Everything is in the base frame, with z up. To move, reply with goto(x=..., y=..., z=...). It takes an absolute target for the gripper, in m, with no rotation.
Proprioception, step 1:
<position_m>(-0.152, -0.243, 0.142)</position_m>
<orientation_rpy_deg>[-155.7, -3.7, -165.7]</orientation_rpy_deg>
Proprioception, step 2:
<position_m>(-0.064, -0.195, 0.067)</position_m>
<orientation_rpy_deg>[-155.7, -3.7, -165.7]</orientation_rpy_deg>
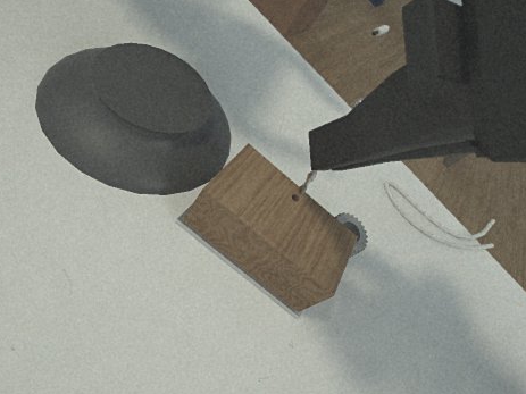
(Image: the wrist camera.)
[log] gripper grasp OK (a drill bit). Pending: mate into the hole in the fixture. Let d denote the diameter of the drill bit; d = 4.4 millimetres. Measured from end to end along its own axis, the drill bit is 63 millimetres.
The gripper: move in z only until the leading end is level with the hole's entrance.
goto(x=-0.064, y=-0.195, z=0.066)
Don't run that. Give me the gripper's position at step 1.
(-0.152, -0.243, 0.142)
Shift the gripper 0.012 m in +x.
goto(x=-0.052, y=-0.195, z=0.067)
